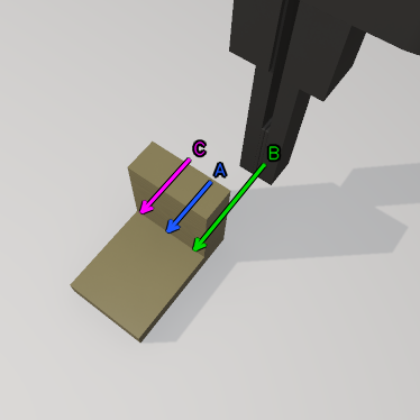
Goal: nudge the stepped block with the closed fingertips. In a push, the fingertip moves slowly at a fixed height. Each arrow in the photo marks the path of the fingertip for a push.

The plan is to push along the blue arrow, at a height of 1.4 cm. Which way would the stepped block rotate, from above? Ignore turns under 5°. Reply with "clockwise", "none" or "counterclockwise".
none
